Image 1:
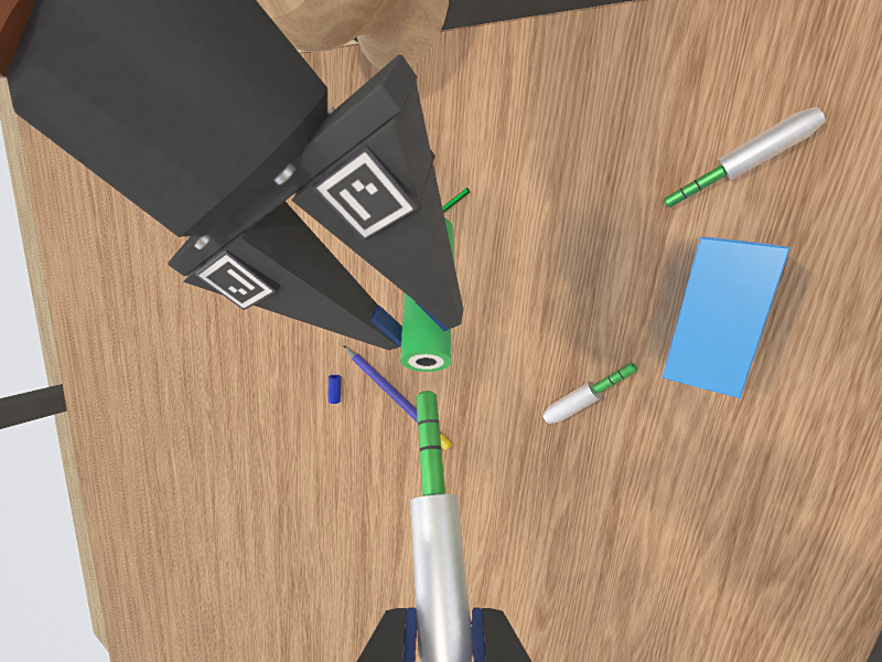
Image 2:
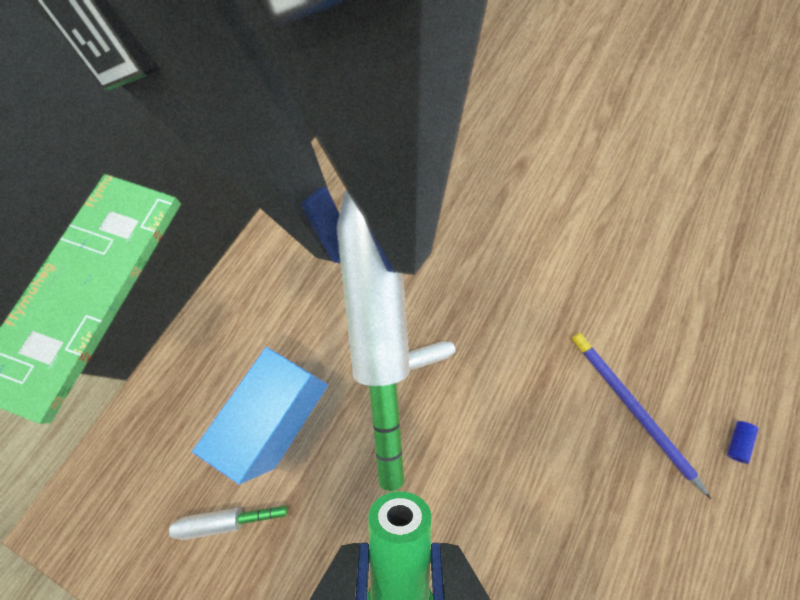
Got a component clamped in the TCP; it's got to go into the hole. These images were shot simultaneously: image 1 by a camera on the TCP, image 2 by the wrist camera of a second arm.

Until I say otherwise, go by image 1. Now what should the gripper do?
Tilt the component's tail end 5° left, pivoting on its leading end. Move the component 2.9 mm farther from the camera. Then slide it straight in.
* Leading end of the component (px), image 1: (426, 393)
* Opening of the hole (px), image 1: (426, 361)
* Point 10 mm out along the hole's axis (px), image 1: (425, 391)
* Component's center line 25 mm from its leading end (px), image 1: (432, 479)
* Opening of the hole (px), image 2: (400, 515)
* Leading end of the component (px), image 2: (391, 484)
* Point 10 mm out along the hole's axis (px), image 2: (400, 484)
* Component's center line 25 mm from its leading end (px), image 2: (383, 392)
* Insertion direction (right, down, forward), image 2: [0.00, 0.96, 0.29]
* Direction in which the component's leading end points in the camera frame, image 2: [0.07, 0.97, 0.24]
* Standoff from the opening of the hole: 11.7 mm
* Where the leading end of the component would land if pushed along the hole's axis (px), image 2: (392, 522)
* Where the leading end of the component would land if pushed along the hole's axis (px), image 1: (426, 358)
